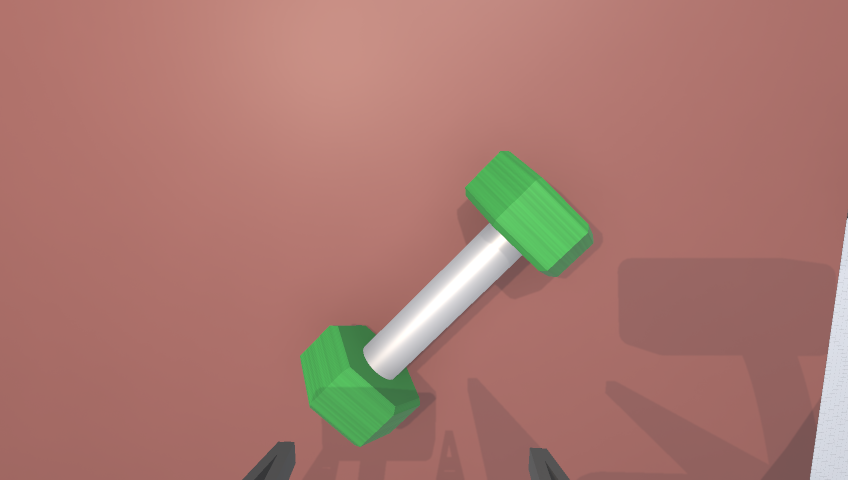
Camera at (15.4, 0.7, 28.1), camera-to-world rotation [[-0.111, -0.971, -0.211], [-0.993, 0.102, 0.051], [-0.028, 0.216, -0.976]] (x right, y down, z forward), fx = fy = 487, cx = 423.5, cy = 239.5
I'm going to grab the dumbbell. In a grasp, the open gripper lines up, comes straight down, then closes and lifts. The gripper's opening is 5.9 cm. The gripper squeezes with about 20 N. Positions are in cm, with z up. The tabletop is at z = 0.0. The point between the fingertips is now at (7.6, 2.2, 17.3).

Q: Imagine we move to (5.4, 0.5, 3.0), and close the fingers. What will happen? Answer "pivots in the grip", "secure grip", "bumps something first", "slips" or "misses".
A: bumps something first
